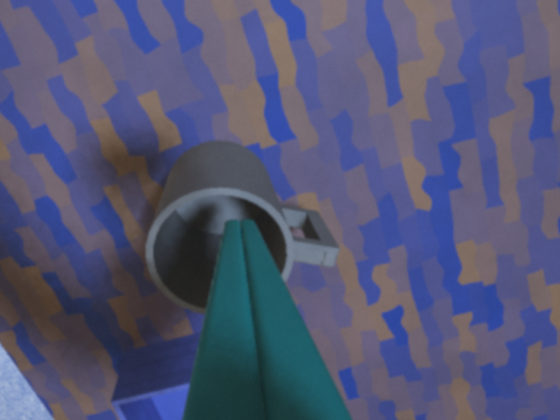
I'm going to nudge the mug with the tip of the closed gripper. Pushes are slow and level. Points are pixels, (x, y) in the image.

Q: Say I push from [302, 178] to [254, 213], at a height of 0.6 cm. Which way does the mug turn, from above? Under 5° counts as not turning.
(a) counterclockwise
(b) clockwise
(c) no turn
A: b
